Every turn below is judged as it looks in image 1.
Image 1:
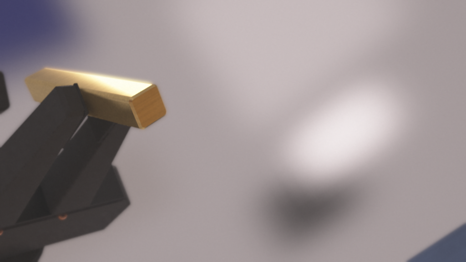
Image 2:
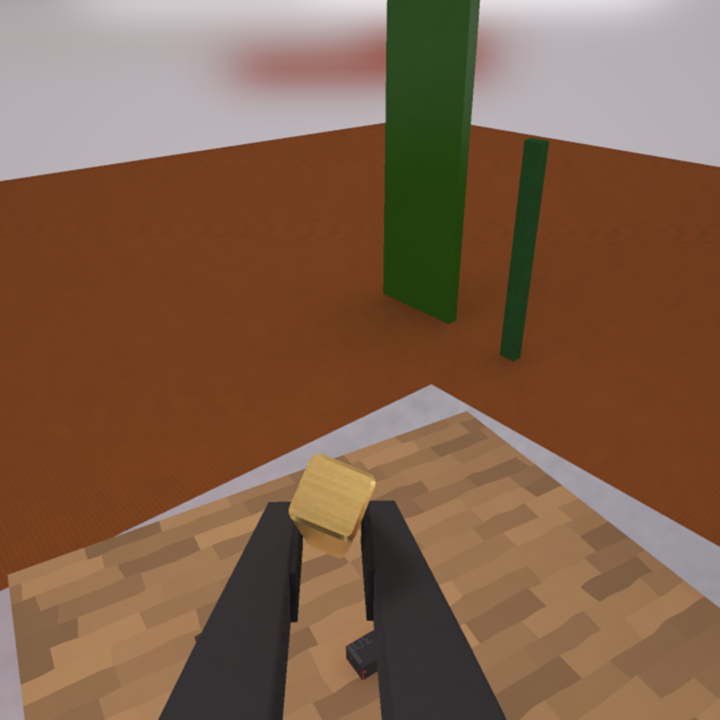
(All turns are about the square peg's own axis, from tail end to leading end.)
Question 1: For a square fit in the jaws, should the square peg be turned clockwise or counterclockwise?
clockwise
